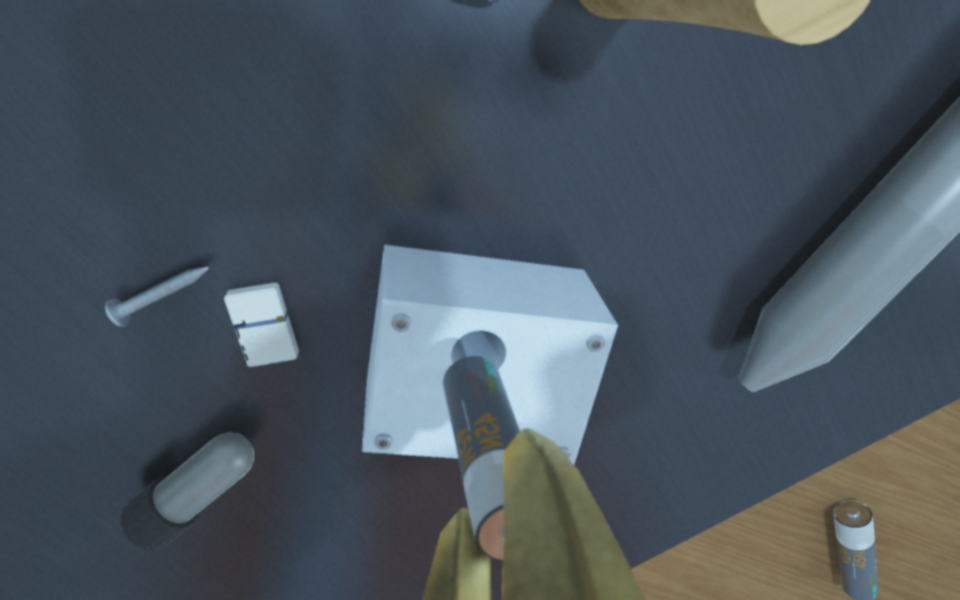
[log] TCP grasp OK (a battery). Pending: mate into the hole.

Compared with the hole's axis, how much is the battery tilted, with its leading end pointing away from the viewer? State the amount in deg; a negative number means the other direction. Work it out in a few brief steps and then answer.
If it were straight, the battery would be seen about 35° from end-on
It's seen about 34° from end-on
Its back end leans 35 - 34 = 1° toward the viewer, so its leading end points away from the viewer
Answer: +1

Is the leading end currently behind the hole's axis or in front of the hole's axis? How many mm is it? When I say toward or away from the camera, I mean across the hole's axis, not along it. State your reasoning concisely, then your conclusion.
Leading end at (471, 380), hole at (478, 354)
Gap along the axis ≈ 18.3 mm
Pushed straight in, it lands at (464, 341)
Its miss has a component of 15.1 px toward the viewer
Scale that way ≈ 3.13 px/mm
Offset = 15.1 / 3.13 = 4.8 mm
Answer: in front, 4.8 mm

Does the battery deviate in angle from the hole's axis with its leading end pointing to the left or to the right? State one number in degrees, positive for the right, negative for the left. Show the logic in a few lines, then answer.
Leading end at (471, 380)
30 mm back along its center line: (494, 459)
If it were straight, that would be at (486, 462)
The difference has a component of 8.2 px to the right
At about 4.88 px/mm, that's 8.2 / 4.88 = 1.7 mm
Its back end leans asin(1.7 / 30) = 3° that way, so its leading end points to the left
Answer: -3

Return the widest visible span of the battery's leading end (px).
58 px

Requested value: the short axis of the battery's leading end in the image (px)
48 px

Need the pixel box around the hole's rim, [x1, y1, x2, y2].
[451, 330, 506, 377]

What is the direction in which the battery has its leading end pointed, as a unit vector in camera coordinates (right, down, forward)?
[-0.17, -0.44, 0.88]

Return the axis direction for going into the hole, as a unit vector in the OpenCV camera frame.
[-0.11, -0.45, 0.88]
